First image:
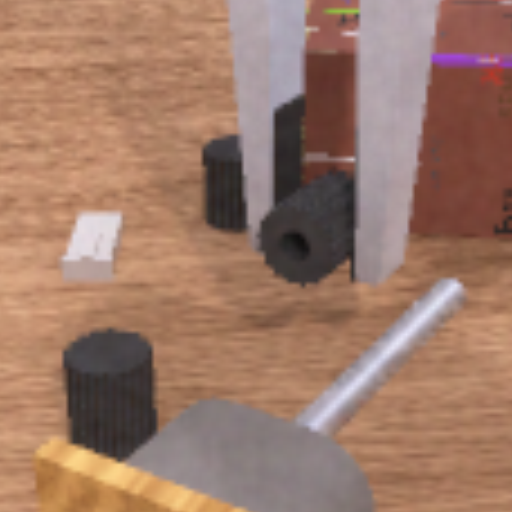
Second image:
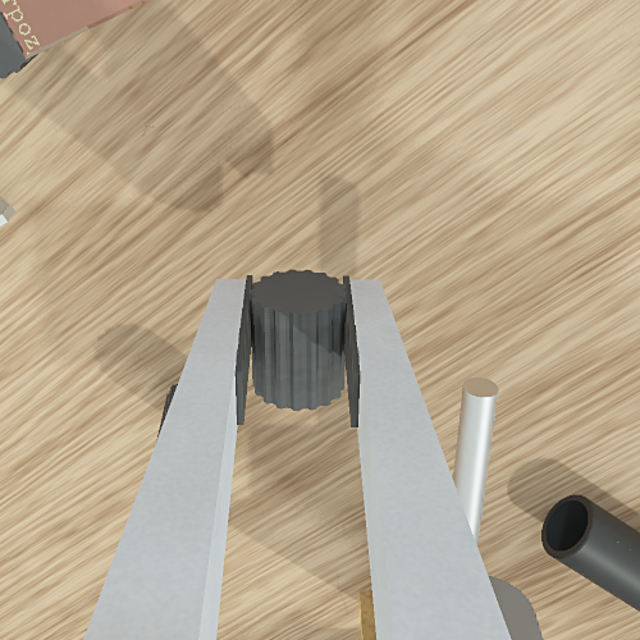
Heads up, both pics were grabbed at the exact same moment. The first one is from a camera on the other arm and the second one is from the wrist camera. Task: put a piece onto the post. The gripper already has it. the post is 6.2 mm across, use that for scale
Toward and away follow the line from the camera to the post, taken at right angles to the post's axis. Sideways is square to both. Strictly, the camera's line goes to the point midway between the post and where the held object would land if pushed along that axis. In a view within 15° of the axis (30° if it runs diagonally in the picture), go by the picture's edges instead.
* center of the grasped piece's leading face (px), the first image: (294, 246)
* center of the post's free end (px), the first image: (450, 293)
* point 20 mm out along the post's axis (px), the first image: (495, 248)
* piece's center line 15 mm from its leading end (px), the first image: (332, 218)
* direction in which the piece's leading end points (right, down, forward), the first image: [-0.53, 0.36, -0.77]
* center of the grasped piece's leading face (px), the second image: (298, 384)
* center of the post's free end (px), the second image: (480, 387)
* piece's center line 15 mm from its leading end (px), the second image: (298, 312)
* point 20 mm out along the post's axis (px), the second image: (492, 290)
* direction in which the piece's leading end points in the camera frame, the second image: [0.05, 0.90, 0.42]
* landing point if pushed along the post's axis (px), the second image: (298, 386)
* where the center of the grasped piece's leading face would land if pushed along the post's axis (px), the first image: (293, 247)
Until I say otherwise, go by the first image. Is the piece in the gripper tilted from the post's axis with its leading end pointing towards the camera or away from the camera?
towards
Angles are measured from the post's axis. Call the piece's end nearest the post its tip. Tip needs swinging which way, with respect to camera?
Away from the camera.
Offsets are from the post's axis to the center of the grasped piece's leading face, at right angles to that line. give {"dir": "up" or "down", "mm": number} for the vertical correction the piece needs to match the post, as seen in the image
{"dir": "down", "mm": 25}
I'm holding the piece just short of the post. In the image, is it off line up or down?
up
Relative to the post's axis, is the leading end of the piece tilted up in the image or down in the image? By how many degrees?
up, 1°
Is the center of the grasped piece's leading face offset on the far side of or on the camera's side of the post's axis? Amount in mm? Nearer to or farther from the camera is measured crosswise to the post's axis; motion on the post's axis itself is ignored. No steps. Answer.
far side, 21 mm
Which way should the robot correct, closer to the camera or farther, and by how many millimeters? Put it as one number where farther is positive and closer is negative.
-21 mm
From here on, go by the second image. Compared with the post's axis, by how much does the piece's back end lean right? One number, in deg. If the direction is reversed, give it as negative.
-1
